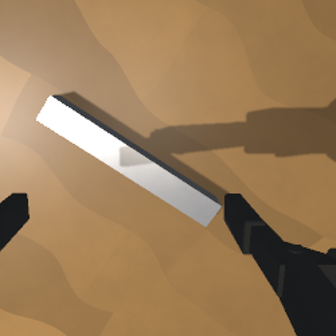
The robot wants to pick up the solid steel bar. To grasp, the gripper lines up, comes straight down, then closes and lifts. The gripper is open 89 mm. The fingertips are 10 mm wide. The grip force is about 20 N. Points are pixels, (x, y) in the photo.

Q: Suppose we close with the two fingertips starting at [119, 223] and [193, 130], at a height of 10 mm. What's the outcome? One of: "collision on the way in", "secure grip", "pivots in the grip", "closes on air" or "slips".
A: secure grip
